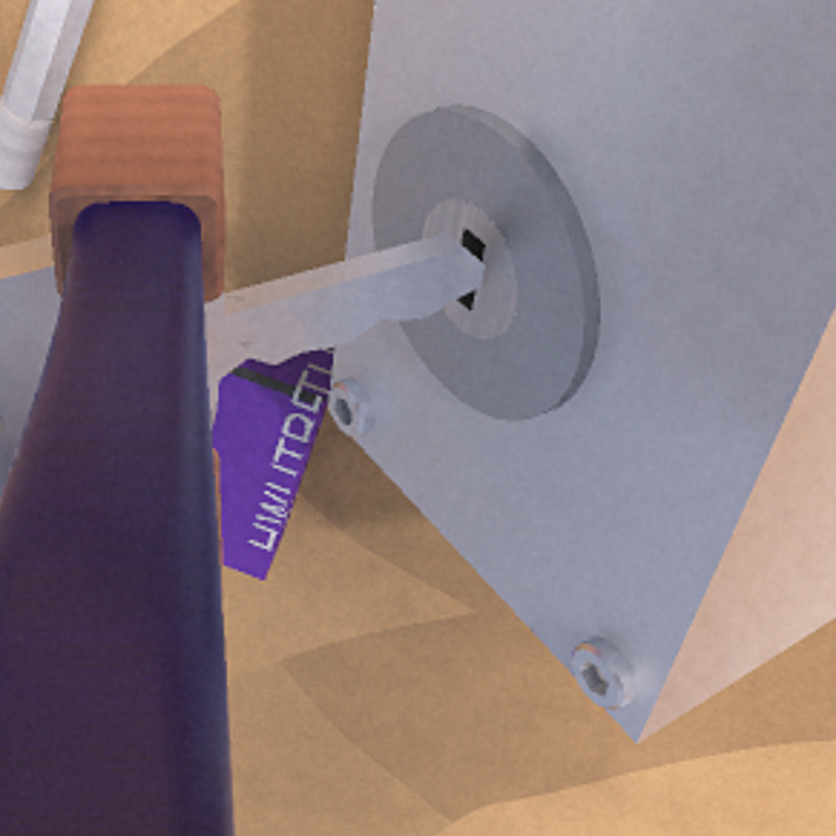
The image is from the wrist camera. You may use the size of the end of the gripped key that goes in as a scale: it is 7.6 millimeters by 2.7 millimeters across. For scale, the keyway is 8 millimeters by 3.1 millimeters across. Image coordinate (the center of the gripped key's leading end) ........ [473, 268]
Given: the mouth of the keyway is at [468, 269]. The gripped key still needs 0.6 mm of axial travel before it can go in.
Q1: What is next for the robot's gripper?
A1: Tilt the gripped key's rear end 4° toward the bottom of the picture and 2° further from the camera, pivoting on its tip. Twist it 3° clockwise, as seen from its rear end. Move the gripped key 1.7 mm further from the camera. Then push it straight in.
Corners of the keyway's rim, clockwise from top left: [464, 226], [486, 243], [471, 312], [451, 294]
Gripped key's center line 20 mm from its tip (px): [290, 322]
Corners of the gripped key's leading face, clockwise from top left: [466, 250], [485, 265], [480, 286], [462, 271]
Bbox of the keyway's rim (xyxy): [451, 226, 486, 312]
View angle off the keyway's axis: 55°
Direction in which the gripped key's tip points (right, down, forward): [0.85, -0.26, 0.47]
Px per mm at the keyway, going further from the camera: 6.3
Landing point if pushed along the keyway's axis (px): [478, 266]
